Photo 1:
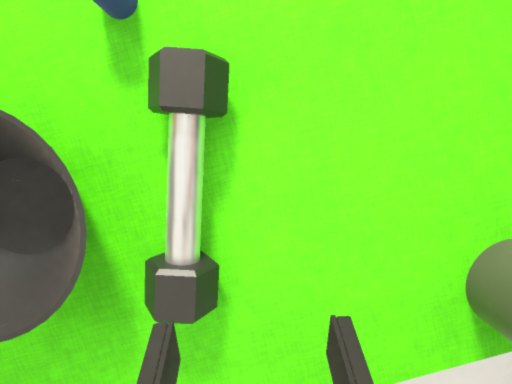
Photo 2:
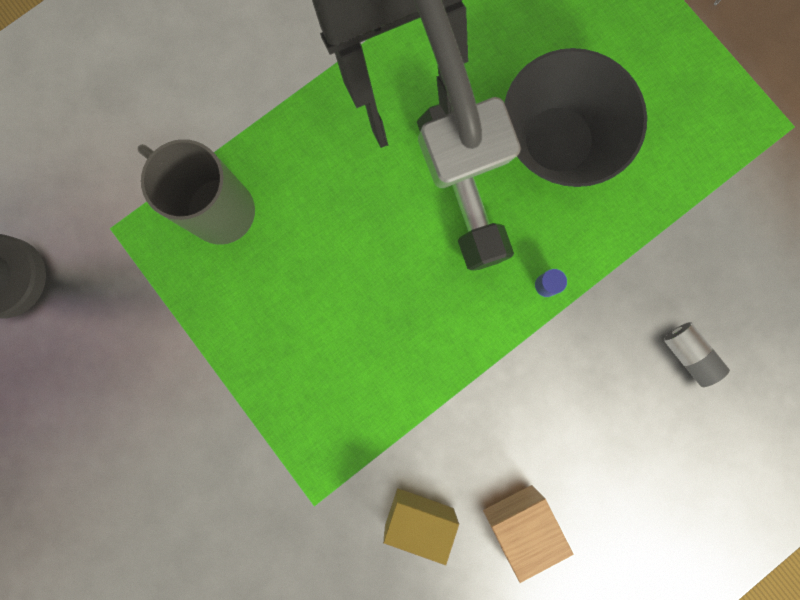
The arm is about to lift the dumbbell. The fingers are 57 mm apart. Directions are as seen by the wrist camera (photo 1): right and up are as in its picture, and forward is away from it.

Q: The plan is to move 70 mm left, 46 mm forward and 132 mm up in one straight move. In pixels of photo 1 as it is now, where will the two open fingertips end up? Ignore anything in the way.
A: (61, 43) and (172, 41)

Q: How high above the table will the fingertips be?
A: 69 mm

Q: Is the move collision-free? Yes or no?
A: Yes
